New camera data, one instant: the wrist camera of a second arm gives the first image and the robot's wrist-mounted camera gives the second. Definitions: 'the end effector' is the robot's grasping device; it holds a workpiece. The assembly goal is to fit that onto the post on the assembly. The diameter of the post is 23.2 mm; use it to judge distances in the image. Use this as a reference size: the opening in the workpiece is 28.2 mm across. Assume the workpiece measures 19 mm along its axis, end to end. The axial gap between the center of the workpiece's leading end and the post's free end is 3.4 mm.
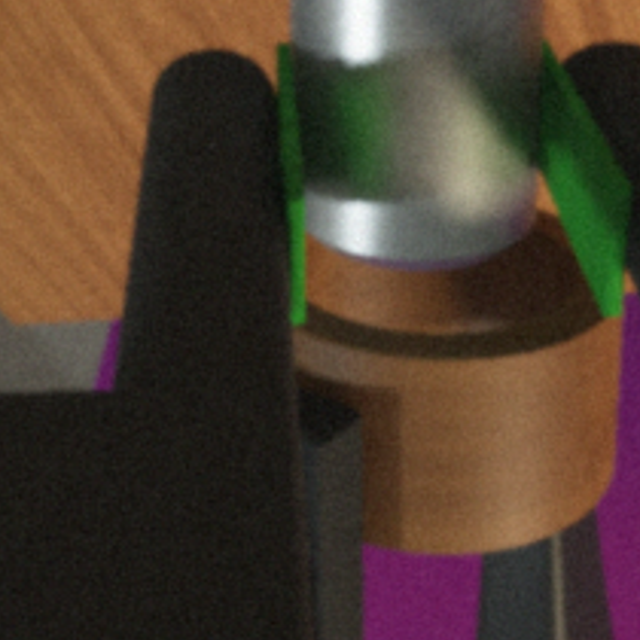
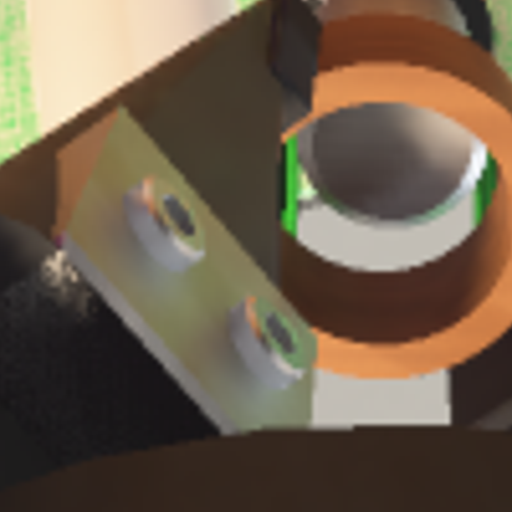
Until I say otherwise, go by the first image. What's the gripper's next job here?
It's lined up and straight, so guide it straight on.
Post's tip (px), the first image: [412, 226]
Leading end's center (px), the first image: [428, 261]
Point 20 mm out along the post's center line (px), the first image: [409, 411]
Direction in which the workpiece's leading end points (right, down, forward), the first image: [-0.02, -0.97, -0.26]
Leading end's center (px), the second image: [380, 161]
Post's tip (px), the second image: [392, 146]
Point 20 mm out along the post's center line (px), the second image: [396, 211]
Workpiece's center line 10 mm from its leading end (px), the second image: [381, 194]
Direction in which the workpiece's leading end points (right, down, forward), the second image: [-0.01, -0.31, 0.95]
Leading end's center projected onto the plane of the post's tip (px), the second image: [380, 151]
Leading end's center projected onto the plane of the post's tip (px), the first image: [428, 229]
